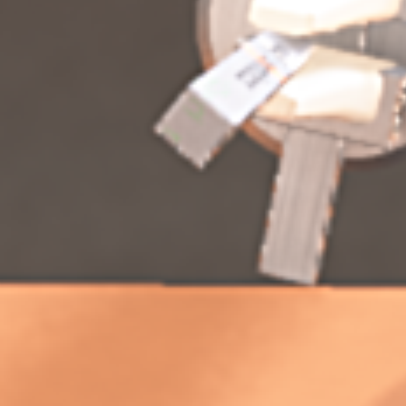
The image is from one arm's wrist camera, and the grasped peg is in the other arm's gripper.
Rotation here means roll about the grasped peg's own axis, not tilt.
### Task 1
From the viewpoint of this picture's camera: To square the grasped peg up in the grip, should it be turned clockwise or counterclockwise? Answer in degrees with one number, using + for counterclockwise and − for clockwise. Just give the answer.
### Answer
29
